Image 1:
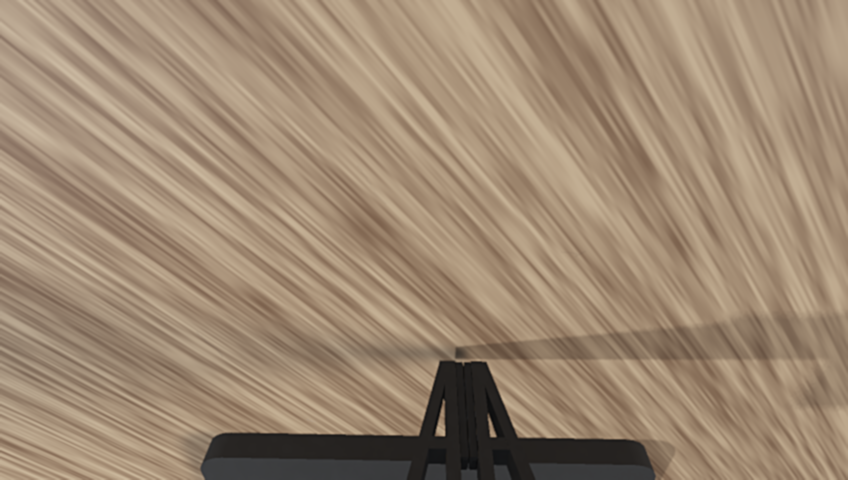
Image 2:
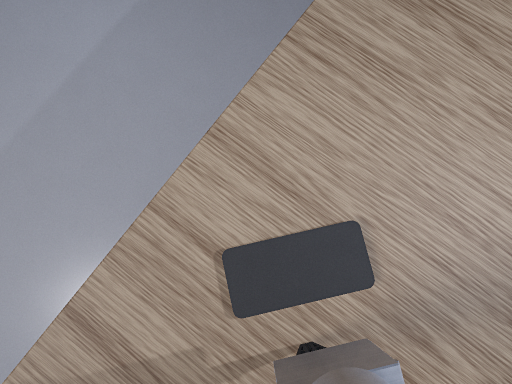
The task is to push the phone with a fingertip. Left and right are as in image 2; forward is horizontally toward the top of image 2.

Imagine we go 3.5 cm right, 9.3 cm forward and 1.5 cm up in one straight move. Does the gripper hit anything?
No.
